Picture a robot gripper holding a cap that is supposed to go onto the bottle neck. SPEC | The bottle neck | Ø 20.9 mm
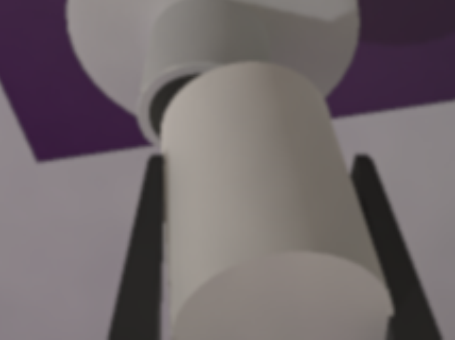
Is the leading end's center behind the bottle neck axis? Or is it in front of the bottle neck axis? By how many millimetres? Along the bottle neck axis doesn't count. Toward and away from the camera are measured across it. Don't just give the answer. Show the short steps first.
Leading end at [245, 128], bottle neck at [203, 117]
Gap along the axis ≈ 3.2 mm
Pushed straight on, it lands at [245, 112]
Its miss has a component of 7.6 px toward the viewer
Scale that way ≈ 4.98 px/mm
Offset = 7.6 / 4.98 = 1.5 mm
Answer: In front, 1.5 mm
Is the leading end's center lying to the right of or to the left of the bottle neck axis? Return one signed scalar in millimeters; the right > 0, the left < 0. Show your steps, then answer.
Leading end at [245, 128], bottle neck at [203, 117]
Gap along the axis ≈ 3.2 mm
Pushed straight on, it lands at [245, 112]
Its miss has a component of 41.5 px to the right
Scale that way ≈ 6.54 px/mm
Offset = 41.5 / 6.54 = 6.3 mm
Answer: 6.3
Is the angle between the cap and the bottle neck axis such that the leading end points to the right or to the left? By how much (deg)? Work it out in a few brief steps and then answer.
Leading end at [245, 128]
30 mm back along its center line: [281, 324]
If it were straight, that would be at [242, 327]
The difference has a component of 39.4 px to the right
At about 8.91 px/mm, that's 39.4 / 8.91 = 4.4 mm
Its back end leans asin(4.4 / 30) = 8° that way, so its leading end points to the left
Answer: Left, 8°
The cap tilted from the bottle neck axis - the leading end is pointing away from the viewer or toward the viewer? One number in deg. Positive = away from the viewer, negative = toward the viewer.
1
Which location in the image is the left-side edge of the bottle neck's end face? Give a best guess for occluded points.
[139, 112]
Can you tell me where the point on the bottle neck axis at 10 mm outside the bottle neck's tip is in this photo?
[199, 169]
